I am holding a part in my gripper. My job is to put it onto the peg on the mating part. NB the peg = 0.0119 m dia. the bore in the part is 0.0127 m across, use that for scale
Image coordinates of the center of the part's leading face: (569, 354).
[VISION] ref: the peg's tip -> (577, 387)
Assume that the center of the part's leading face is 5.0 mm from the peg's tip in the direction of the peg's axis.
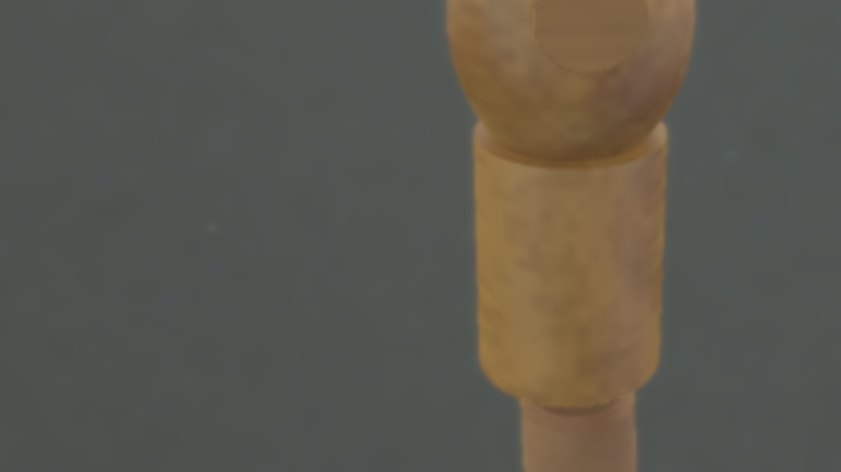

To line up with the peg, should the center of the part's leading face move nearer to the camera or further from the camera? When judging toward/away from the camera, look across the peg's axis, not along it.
further
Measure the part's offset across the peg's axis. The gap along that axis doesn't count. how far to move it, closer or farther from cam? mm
farther, 1 mm
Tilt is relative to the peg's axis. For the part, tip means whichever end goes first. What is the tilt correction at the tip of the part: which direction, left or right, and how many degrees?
Right, 2.1°
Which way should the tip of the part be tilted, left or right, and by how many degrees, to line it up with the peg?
Right, 2.1 degrees
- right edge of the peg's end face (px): (623, 385)
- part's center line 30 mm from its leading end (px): (570, 70)
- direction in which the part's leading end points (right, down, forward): [-0.01, 0.94, 0.33]
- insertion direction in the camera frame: [0.02, 0.94, 0.34]
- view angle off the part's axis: 56.5°
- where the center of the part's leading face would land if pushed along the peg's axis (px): (571, 396)
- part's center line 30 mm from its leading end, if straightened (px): (559, 72)
